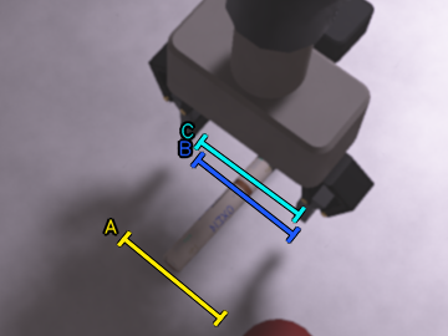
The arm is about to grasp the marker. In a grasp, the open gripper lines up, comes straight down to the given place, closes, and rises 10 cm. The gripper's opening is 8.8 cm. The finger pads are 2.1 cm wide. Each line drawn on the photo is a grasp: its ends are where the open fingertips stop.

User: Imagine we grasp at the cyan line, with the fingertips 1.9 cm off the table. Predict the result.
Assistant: The fingers miss it, and close on air.
